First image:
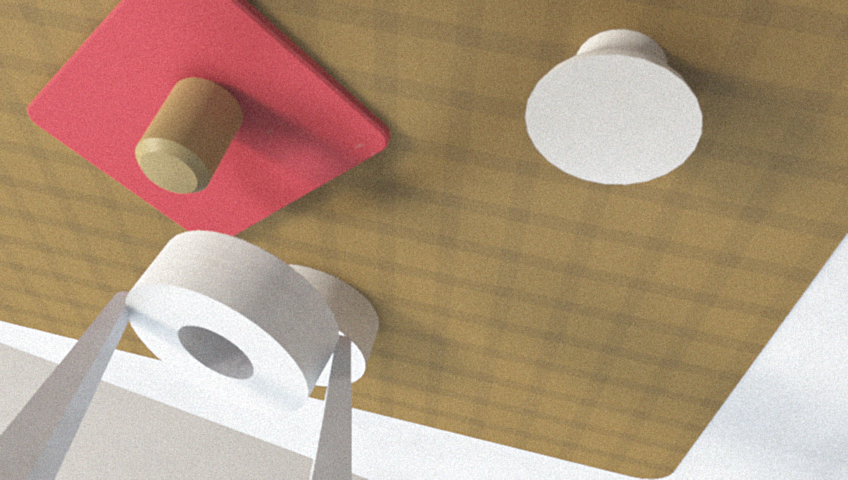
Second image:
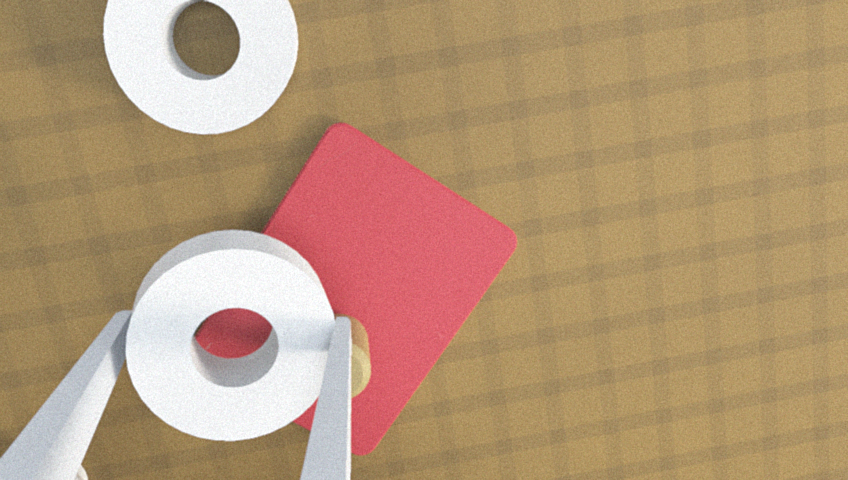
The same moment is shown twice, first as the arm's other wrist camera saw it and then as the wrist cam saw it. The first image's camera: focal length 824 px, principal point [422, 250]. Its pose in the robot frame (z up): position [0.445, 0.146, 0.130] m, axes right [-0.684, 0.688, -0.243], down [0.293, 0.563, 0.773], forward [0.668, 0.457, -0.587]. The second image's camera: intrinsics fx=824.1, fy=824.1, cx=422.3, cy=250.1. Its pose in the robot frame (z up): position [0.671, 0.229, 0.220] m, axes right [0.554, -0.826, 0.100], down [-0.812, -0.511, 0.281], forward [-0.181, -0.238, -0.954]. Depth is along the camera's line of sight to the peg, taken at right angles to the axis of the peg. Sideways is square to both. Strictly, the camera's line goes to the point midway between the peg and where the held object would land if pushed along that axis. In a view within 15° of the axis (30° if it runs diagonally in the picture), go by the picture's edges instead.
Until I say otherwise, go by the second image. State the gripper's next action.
Tilt the gripped spacer's back end 8° left, pivoting on its leading end. Shift the gripped spacer 26.7 mm right and 15.6 mm to the far side. Then push it straight on.
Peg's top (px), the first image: [168, 173]
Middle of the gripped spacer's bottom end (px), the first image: [251, 299]
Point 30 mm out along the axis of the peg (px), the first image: [103, 284]
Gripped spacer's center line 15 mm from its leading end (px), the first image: [216, 351]
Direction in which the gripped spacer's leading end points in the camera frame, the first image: [0.38, -0.71, 0.59]
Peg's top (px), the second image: [337, 374]
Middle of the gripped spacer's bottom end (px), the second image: [232, 321]
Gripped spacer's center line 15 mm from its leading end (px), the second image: [234, 347]
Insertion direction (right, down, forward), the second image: [-0.10, -0.28, 0.95]
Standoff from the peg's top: 12.1 mm
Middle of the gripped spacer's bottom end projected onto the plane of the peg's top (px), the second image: [238, 303]
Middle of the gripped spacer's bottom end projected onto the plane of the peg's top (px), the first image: [270, 257]
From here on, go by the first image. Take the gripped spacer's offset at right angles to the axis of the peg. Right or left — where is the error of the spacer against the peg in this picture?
Right
